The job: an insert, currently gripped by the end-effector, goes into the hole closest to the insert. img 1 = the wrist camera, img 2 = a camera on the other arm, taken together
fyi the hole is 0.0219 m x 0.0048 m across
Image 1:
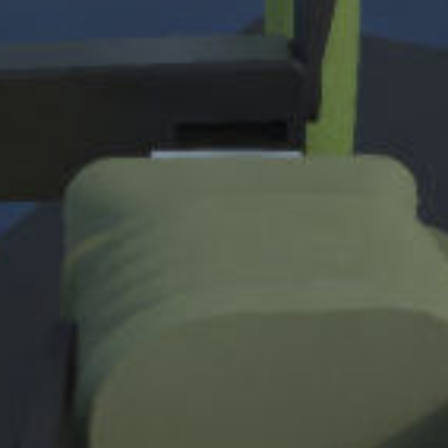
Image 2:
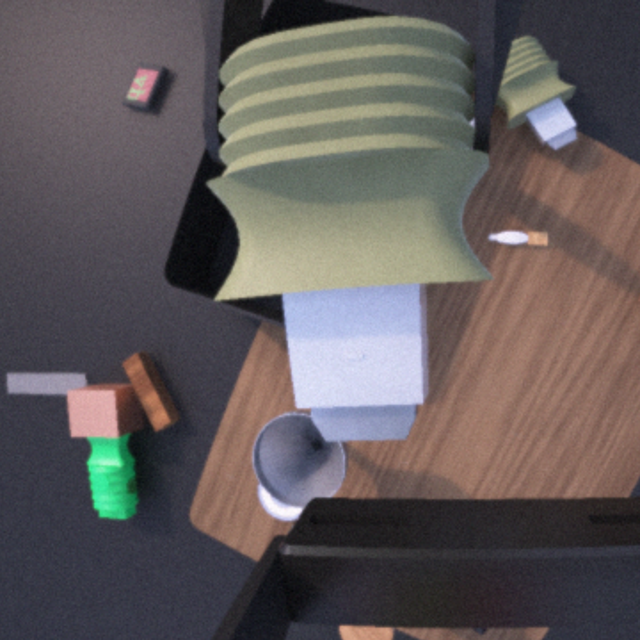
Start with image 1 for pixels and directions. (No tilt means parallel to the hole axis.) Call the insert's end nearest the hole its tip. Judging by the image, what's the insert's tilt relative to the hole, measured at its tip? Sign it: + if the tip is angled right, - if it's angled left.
-2°
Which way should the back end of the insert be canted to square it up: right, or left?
It should be canted left.
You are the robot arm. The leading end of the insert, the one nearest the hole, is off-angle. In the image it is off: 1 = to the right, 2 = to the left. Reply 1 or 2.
2
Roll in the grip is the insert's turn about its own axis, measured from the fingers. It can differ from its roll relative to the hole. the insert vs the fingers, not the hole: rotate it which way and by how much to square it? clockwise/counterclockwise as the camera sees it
counterclockwise, 3°
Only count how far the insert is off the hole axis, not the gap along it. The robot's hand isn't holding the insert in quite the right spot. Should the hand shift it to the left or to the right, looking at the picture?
It should shift it to the right.
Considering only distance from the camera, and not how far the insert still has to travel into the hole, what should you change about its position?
Move it farther from the camera
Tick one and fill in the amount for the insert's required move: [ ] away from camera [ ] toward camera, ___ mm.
Away from camera, 4 mm
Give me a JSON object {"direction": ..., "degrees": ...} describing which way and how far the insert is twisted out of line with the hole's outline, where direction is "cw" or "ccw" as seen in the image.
{"direction": "cw", "degrees": 3}
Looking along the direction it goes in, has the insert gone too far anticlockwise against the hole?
No
